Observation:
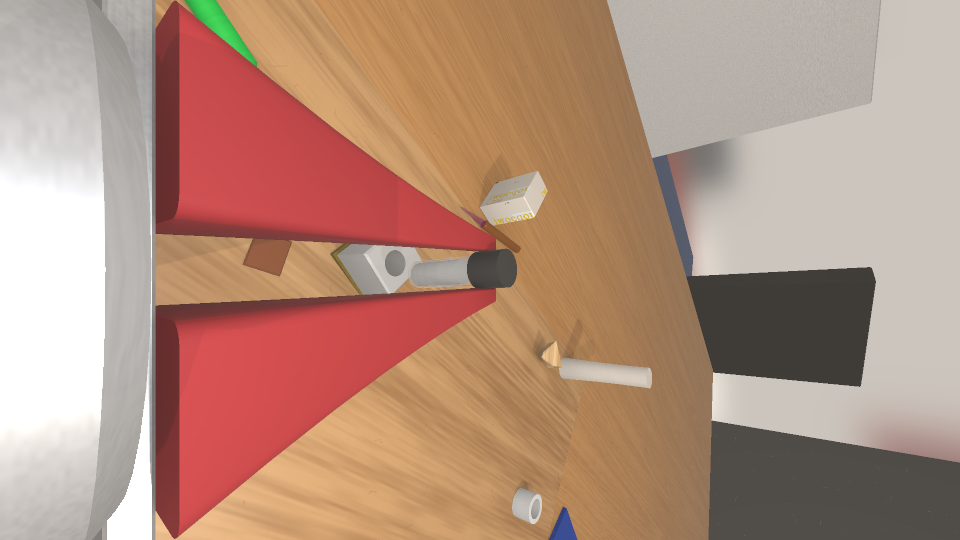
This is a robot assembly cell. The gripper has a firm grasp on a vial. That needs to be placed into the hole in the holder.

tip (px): (417, 274)
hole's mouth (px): (395, 263)
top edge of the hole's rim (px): (395, 250)
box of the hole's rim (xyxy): [384, 250, 405, 276]
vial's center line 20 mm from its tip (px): (449, 272)
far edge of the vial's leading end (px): (425, 274)
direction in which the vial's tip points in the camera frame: [-0.80, 0.06, 0.60]
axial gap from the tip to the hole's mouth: 21 mm
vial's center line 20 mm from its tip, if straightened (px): (449, 275)
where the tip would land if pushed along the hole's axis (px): (387, 274)
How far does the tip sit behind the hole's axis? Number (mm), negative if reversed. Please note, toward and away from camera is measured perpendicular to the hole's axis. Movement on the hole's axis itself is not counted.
-5
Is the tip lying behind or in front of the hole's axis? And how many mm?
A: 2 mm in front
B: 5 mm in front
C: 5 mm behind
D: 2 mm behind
B
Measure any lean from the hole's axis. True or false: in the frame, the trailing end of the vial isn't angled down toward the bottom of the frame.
True
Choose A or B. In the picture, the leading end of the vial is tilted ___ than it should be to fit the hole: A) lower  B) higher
A
